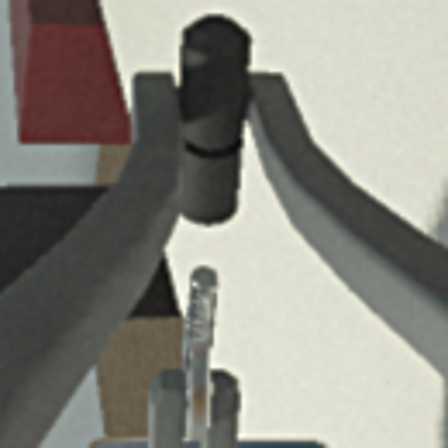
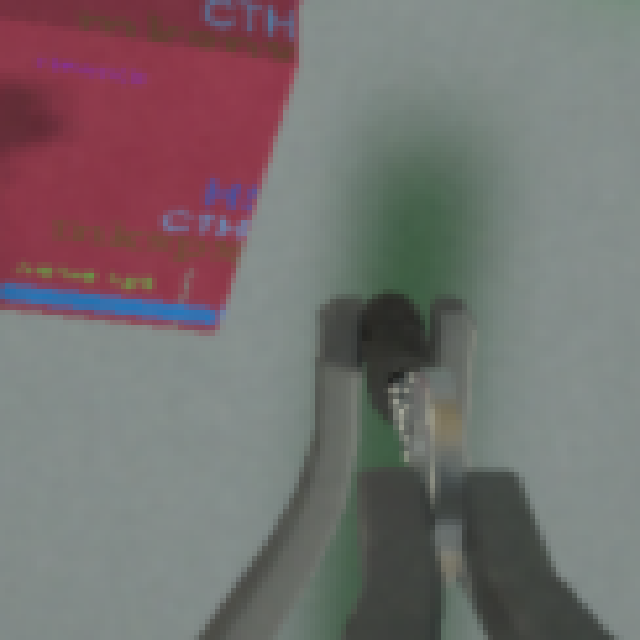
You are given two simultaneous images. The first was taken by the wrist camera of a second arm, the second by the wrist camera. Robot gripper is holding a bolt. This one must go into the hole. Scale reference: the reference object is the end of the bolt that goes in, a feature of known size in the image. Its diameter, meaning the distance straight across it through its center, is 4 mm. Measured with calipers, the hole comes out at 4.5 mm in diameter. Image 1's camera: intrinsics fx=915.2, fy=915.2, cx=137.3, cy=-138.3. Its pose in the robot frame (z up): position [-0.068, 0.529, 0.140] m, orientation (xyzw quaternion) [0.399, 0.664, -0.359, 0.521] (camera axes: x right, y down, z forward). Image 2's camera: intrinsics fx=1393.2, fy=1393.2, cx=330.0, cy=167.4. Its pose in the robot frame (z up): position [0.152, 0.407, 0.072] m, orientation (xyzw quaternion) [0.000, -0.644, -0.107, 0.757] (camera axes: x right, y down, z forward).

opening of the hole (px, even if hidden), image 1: x=205, y=202
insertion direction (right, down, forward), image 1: [0.02, -0.93, -0.37]
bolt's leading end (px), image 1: x=204, y=275
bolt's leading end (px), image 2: x=410, y=393
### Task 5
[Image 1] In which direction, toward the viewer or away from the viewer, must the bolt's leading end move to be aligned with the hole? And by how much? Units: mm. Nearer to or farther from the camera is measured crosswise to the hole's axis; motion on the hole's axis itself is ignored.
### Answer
6.9 mm toward
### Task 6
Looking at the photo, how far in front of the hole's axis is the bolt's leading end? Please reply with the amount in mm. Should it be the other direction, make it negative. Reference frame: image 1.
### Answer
-6.9
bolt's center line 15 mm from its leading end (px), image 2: x=429, y=460
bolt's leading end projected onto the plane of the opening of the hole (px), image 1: x=212, y=164
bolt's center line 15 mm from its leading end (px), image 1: x=197, y=356
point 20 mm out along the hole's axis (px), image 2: x=424, y=468
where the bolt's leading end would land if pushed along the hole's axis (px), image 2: x=394, y=329
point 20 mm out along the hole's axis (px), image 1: x=197, y=325
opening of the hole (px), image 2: x=406, y=390
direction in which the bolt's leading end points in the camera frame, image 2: [-0.05, -0.20, 0.98]
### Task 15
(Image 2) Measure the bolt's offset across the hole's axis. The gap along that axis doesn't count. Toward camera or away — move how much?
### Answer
6.9 mm away from the camera.
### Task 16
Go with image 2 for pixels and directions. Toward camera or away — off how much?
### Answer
6.9 mm toward the camera.
